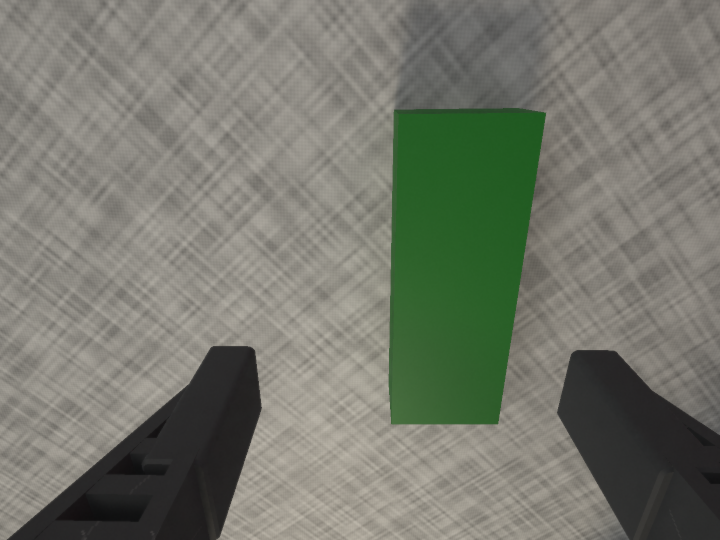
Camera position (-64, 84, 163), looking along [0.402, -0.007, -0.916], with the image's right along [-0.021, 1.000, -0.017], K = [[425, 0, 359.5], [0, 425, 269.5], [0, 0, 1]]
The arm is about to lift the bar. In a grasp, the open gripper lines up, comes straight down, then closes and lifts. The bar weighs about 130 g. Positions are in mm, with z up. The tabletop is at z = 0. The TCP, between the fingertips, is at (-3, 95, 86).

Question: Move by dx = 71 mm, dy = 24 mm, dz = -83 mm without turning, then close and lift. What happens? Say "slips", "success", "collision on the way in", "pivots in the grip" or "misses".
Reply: success

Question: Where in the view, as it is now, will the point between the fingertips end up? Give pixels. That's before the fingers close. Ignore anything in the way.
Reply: (436, 392)

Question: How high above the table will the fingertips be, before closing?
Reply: 3 mm

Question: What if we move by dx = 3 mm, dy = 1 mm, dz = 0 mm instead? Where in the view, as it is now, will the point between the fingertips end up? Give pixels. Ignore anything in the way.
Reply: (413, 391)

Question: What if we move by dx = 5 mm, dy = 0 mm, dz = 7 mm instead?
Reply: (412, 422)

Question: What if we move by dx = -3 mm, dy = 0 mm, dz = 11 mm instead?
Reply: (416, 402)
